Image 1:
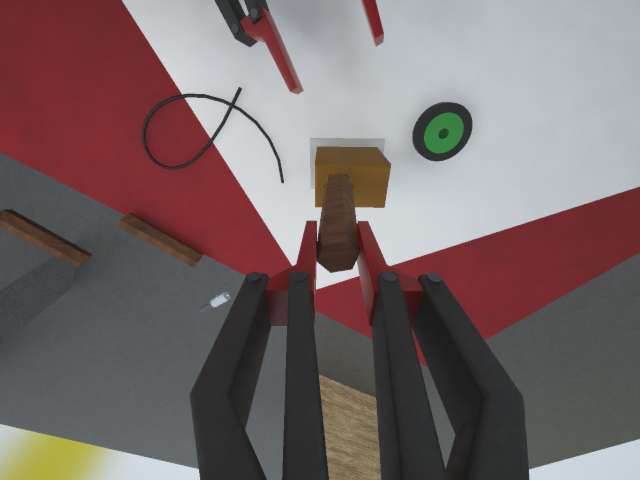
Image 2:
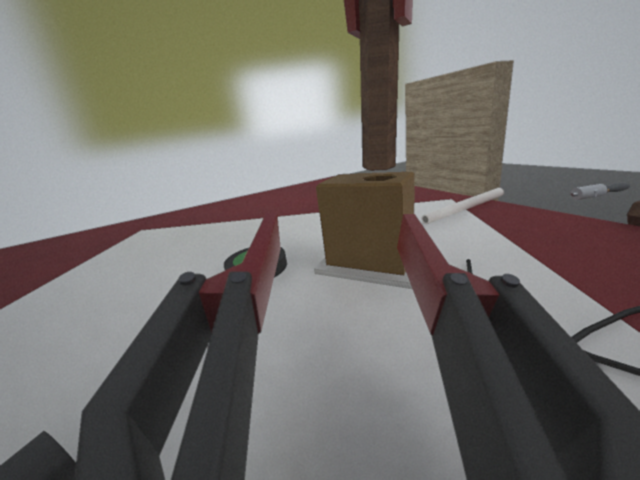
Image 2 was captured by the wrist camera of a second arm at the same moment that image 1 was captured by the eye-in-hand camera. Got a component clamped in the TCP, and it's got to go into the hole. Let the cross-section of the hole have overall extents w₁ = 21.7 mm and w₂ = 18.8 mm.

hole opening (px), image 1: (338, 186)
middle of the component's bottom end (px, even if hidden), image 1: (338, 184)
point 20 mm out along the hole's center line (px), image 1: (340, 196)
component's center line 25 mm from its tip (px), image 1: (337, 198)
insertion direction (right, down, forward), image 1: [0.02, -0.54, 0.84]
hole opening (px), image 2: (379, 177)
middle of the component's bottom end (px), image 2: (378, 168)
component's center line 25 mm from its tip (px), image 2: (378, 126)
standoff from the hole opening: 7 mm
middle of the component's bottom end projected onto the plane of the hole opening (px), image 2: (379, 178)
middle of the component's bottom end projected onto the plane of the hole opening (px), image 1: (337, 181)

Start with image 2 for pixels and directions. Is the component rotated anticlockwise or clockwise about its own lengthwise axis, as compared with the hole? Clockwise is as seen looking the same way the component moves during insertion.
anticlockwise

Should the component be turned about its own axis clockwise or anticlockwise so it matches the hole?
clockwise

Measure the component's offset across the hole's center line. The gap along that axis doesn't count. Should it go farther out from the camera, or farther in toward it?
Farther out from the camera, 4 mm.

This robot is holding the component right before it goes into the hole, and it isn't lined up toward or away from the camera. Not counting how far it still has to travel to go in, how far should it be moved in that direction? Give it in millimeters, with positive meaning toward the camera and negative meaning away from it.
-4 mm

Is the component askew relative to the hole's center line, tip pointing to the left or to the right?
left

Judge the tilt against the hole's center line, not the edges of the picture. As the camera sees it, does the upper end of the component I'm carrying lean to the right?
Yes
